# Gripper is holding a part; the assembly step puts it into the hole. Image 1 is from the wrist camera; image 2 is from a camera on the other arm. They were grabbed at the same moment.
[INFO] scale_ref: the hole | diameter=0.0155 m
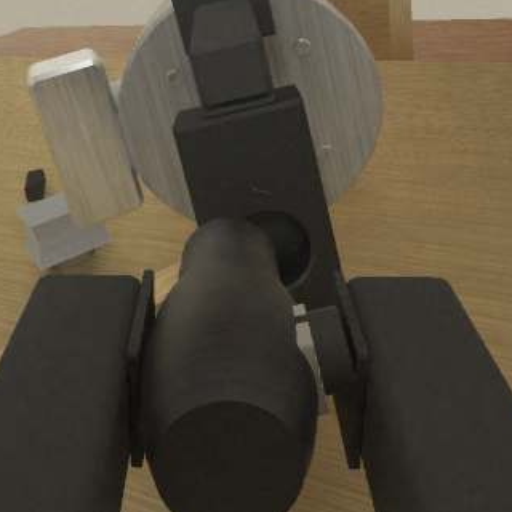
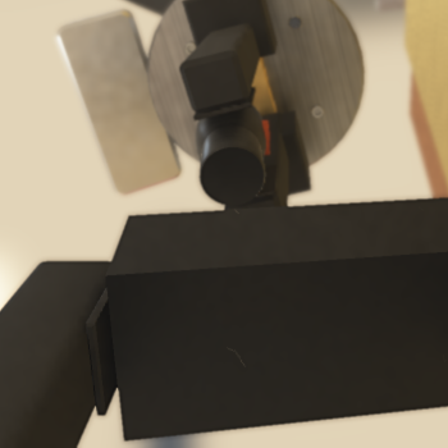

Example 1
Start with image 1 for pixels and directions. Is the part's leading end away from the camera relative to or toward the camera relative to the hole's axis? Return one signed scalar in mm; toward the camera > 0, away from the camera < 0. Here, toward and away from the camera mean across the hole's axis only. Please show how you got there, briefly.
Image 1: leading end at (229, 260), hole at (270, 253)
Image 2: leading end at (232, 176), hole at (314, 271)
Let g be the gap along the axis, d the offset away from image 1's camera, and s the offset to the right in image 1
s ≈ -6.8 mm
In image 1 it looks 0.3 mm out along the axis: 0.4 g + 0.91 d + 0.06 s = 0.3
In image 2 it looks 22.1 mm out along the axis: 0.57 g - 0.07 d - 0.82 s = 22.1
Solving: g = 27.6 mm, d = -11.4 mm
Answer: +11.4
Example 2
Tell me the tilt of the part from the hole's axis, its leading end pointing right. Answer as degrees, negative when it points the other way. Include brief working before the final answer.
Leading end at (229, 260)
30 mm back along its center line: (228, 389)
If it were straight, that would be at (227, 390)
The difference has a component of 1.4 px right
At about 10.15 px/mm, that's 1.4 / 10.15 = 0.1 mm
Its back end leans asin(0.1 / 30) = 0° that way
Answer: 0
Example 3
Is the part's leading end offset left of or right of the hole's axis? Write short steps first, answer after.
Leading end at (229, 260), hole at (270, 253)
Gap along the axis ≈ 27.9 mm
Pushed straight in, it lands at (229, 196)
Its miss has a component of 36.3 px left
Scale that way ≈ 5.37 px/mm
Offset = 36.3 / 5.37 = 6.8 mm
Answer: Left
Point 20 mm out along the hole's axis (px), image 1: (277, 305)
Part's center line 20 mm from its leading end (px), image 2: (231, 143)
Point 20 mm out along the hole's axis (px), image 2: (298, 212)
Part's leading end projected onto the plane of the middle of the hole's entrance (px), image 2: (234, 249)
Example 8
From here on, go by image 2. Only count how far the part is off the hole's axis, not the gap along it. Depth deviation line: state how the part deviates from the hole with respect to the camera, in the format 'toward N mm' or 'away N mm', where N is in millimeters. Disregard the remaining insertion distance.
toward 6.4 mm
